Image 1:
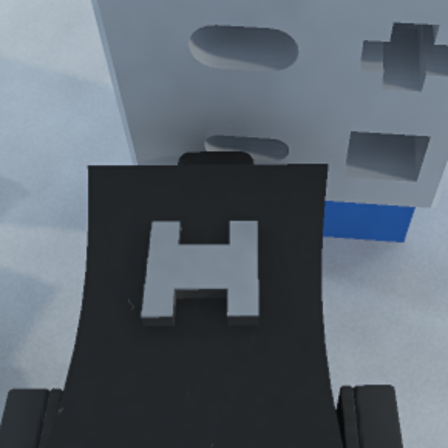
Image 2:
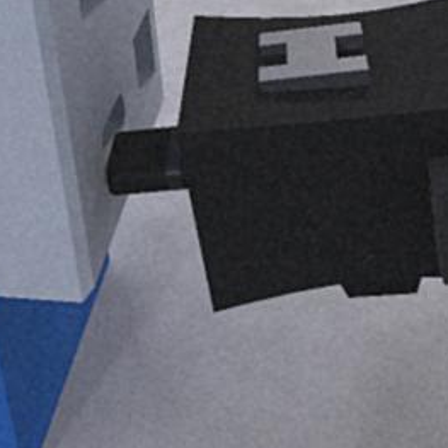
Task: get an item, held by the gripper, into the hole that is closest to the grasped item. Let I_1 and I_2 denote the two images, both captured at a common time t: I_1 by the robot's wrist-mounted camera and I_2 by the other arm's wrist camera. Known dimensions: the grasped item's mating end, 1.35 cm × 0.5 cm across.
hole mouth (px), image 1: (246, 148)
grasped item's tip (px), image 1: (216, 160)
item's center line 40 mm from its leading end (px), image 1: (206, 374)
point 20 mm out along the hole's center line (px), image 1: (234, 248)
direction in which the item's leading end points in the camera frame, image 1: [-0.01, -0.75, 0.66]
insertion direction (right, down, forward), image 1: [0.09, -0.80, 0.60]
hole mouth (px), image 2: (113, 127)
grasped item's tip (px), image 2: (113, 163)
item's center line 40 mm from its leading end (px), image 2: (379, 137)
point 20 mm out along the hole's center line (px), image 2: (240, 130)
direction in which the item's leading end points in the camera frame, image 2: [-0.97, 0.12, 0.23]
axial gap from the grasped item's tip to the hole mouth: 0.9 mm
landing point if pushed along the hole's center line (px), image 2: (108, 163)
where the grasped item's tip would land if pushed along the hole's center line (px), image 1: (216, 156)
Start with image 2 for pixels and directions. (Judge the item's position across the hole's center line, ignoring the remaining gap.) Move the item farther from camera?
Yes
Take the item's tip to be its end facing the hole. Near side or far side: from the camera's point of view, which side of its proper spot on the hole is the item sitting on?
Near side
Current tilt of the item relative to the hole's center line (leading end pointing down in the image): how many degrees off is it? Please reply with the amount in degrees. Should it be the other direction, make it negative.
7
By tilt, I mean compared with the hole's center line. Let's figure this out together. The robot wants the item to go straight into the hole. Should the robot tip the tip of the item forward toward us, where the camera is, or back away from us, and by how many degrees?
Back away from us, 2 degrees.
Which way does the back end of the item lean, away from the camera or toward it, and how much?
Away from the camera, 2 degrees.
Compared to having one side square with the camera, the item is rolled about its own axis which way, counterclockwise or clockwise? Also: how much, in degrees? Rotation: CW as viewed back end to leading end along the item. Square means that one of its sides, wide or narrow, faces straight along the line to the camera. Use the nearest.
counterclockwise, 32 degrees
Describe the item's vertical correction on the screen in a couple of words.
Move it up
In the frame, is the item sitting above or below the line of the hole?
Below
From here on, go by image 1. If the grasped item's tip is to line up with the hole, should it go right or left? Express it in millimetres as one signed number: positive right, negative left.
5.0
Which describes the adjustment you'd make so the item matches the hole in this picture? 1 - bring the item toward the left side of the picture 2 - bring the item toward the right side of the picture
2
